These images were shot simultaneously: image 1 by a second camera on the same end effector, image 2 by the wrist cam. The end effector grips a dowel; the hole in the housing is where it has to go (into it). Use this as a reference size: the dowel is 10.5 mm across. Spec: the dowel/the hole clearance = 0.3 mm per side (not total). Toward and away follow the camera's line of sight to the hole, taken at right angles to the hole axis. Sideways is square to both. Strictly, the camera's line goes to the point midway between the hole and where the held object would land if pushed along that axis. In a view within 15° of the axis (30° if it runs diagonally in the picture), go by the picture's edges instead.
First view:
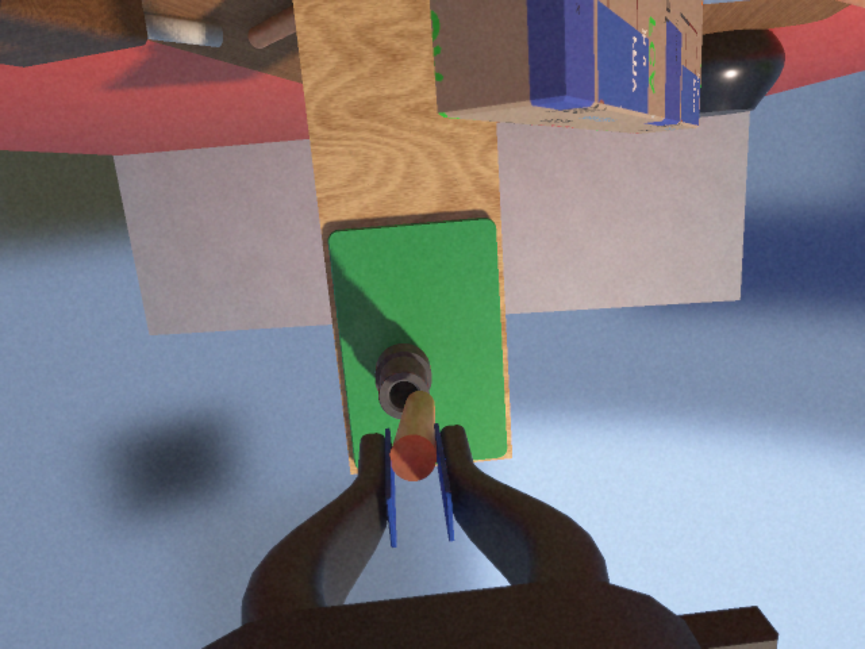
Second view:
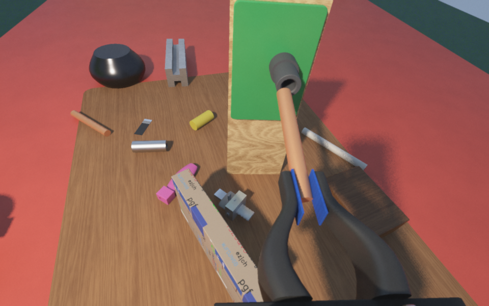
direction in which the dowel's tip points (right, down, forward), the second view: [-0.06, -0.88, 0.46]
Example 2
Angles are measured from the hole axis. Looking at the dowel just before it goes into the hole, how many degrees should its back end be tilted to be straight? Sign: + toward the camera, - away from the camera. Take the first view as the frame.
-13.5°
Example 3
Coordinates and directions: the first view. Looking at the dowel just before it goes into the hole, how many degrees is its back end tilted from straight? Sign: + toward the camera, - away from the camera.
+13.5°
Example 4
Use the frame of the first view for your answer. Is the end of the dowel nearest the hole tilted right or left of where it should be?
right
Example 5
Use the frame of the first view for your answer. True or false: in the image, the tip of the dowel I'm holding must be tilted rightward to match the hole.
False
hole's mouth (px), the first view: (404, 396)
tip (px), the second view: (283, 93)
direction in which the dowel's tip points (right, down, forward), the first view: [0.00, -0.01, 1.00]
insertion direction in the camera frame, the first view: [-0.06, -0.24, 0.97]
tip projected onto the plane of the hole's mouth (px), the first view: (419, 395)
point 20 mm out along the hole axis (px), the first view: (404, 417)
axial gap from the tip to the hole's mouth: 9.7 mm
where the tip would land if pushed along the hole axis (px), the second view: (281, 85)
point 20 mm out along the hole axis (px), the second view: (293, 102)
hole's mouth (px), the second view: (288, 86)
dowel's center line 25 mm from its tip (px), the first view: (418, 417)
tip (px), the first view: (420, 405)
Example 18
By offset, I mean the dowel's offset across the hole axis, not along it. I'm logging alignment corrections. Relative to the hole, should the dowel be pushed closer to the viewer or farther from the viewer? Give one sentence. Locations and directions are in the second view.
It should be pushed farther from the viewer.
